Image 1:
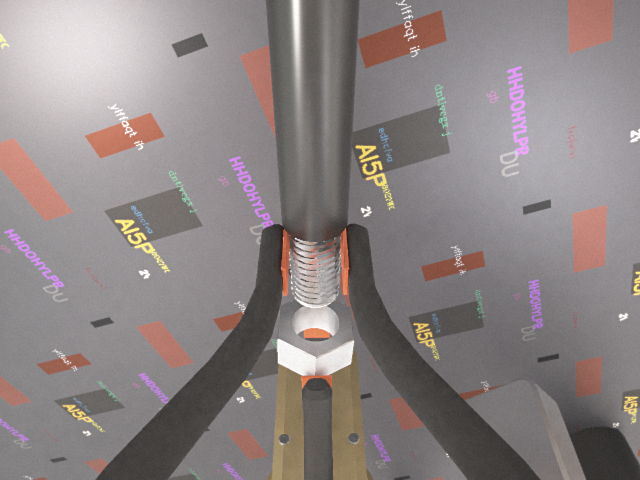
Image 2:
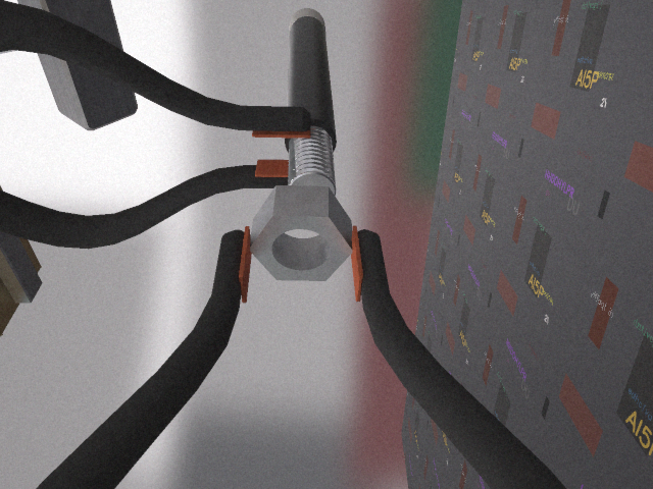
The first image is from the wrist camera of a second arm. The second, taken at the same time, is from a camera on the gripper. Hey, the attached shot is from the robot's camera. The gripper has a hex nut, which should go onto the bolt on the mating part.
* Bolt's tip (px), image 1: (315, 290)
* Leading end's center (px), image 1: (315, 322)
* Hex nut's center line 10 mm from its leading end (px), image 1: (314, 345)
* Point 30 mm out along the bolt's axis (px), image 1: (316, 357)
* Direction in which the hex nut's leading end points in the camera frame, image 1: [0.03, -0.75, -0.66]
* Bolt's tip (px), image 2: (312, 192)
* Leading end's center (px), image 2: (302, 218)
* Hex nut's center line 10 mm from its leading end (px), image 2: (301, 249)
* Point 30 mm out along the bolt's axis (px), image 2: (314, 283)
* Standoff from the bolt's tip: 9.9 mm
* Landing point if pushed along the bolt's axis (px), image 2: (302, 192)
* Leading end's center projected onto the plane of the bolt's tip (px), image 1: (315, 297)
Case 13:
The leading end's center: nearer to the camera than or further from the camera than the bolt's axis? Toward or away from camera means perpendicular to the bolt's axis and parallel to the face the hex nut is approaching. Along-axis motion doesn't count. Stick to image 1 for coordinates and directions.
Nearer
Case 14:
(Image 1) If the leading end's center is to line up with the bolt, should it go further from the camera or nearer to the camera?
Further
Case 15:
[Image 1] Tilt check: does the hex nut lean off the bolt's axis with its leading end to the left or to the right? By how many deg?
2° right
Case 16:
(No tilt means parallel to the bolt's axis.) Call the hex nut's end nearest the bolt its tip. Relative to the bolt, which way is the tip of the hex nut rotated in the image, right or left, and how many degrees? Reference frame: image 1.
Right, 2 degrees
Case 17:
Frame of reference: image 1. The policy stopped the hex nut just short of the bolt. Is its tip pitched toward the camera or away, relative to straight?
Its tip is pitched away from the camera.
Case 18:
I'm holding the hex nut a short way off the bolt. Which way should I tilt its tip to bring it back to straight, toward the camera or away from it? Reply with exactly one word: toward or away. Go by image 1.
toward
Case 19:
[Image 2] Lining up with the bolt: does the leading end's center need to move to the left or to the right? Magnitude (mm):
2.3 mm right
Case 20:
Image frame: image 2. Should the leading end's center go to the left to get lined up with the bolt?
No
